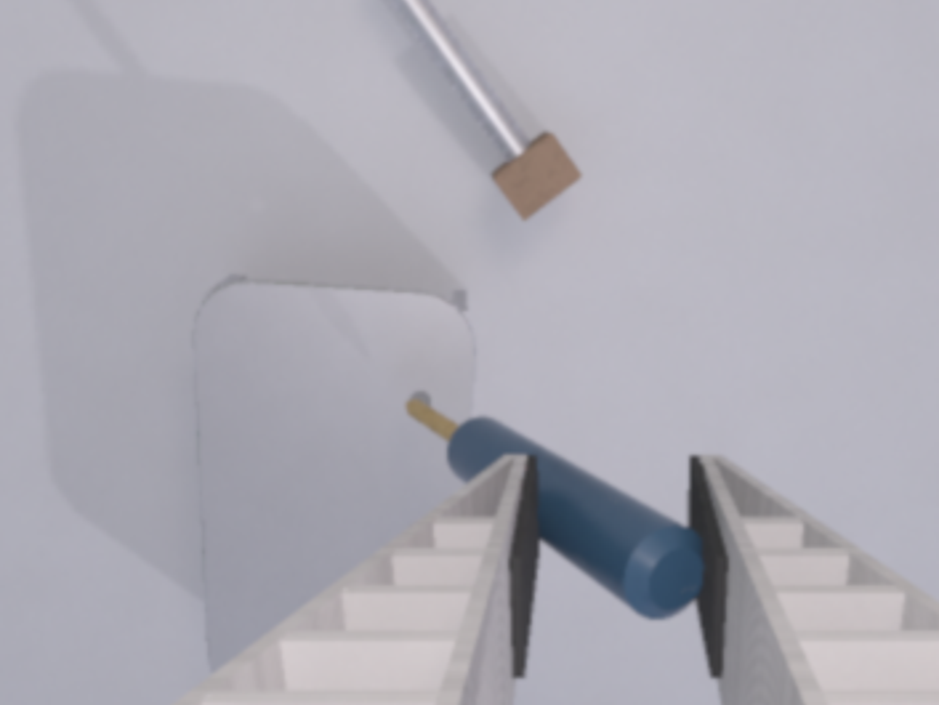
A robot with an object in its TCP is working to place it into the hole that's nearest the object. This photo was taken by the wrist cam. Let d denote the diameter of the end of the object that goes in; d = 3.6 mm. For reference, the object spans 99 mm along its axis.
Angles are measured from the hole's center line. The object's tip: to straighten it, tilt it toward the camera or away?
Toward, by 7.4°.
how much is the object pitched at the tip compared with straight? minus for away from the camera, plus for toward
-7.4°
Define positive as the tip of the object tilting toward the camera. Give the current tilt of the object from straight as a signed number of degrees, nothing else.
-7.4
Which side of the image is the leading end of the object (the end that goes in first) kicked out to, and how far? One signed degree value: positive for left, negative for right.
19.9°
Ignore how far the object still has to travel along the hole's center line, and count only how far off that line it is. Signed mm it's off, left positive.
2.7 mm
